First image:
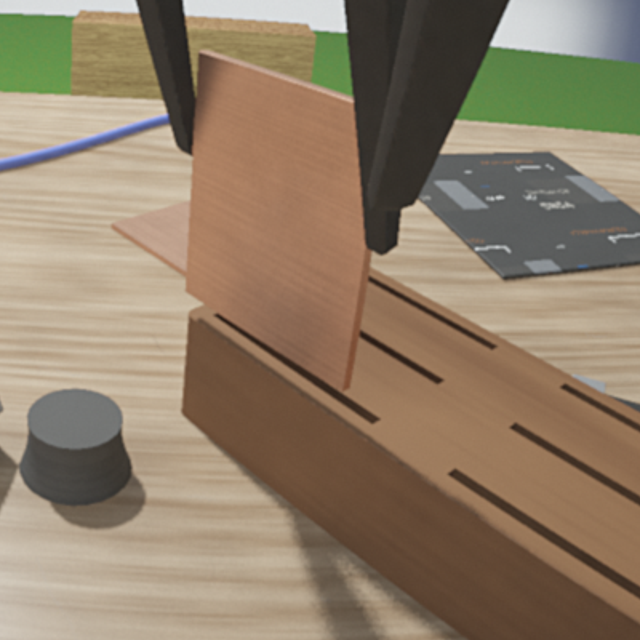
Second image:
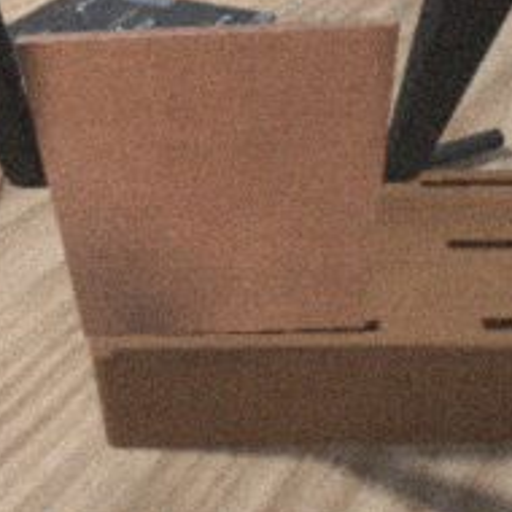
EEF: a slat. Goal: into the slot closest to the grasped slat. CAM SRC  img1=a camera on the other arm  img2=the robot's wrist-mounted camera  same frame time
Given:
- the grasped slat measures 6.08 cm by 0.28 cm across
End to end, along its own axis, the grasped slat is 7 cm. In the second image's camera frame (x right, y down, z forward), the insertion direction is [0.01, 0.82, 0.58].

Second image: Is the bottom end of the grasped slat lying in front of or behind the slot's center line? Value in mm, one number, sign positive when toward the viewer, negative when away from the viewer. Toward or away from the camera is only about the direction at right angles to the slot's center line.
7

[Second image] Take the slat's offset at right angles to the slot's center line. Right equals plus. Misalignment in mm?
-6 mm

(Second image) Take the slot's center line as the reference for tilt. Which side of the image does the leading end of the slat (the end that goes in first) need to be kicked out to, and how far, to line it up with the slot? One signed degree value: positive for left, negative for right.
2°

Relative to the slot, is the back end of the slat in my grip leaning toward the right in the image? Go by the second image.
No
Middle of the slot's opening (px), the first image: (291, 364)
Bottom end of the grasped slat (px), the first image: (261, 337)
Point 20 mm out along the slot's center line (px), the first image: (300, 300)
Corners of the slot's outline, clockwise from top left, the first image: (212, 315), (221, 311), (381, 419), (372, 424)
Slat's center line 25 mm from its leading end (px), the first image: (269, 251)
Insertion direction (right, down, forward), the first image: [-0.06, 0.92, 0.40]
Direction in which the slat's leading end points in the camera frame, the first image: [-0.05, 0.93, 0.36]
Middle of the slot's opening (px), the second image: (249, 328)
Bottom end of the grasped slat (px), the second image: (223, 327)
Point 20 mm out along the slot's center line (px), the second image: (251, 265)
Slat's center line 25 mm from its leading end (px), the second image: (218, 241)
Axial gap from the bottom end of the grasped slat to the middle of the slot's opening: 8 mm
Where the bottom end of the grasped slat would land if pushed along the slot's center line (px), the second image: (223, 350)
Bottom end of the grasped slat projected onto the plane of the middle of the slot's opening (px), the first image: (257, 361)
